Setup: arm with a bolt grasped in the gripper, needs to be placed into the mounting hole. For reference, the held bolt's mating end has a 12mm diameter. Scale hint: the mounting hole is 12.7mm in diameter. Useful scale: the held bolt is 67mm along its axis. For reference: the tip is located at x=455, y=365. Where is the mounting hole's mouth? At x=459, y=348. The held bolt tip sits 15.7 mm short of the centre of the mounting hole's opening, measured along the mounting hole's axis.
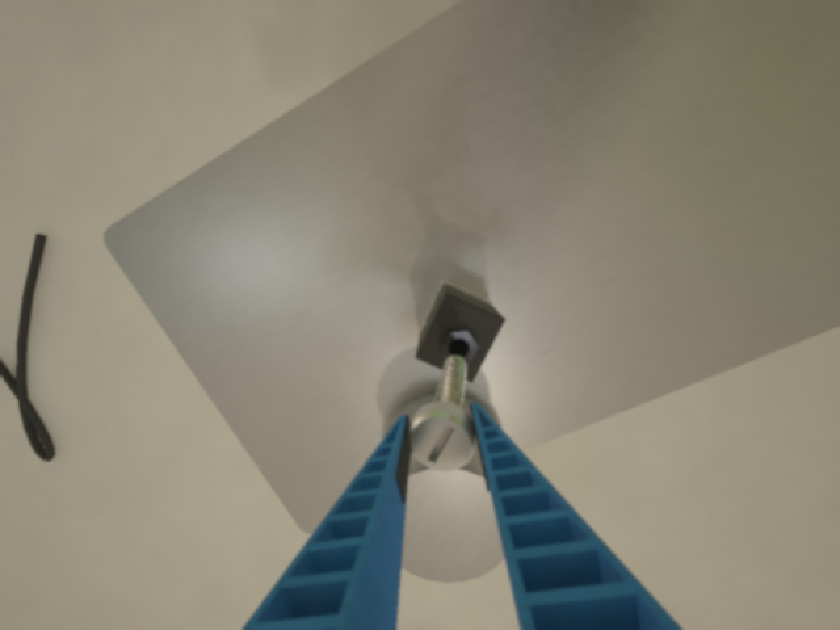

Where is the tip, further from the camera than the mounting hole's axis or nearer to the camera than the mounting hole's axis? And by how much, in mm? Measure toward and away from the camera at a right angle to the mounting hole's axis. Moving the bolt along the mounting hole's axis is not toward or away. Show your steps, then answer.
Tip at x=455, y=365, mounting hole at x=459, y=348
Gap along the axis ≈ 15.7 mm
Pushed straight in, it lands at x=454, y=355
Its miss has a component of 5.9 px further from the camera
Scale that way ≈ 1.62 px/mm
Offset = 5.9 / 1.62 = 3.6 mm
Answer: further, 3.6 mm
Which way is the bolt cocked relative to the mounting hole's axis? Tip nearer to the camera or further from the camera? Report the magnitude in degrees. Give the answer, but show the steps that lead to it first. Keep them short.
If it were straight, the bolt would be seen about 22° from end-on
It's seen about 23° from end-on
Its rear end leans 23 - 22 = 1° further from the camera, so its tip points nearer to the camera
Answer: nearer, 1°
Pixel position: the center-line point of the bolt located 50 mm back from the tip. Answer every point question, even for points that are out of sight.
x=445, y=416
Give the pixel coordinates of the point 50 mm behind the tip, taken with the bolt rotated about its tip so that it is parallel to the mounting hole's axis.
x=463, y=414
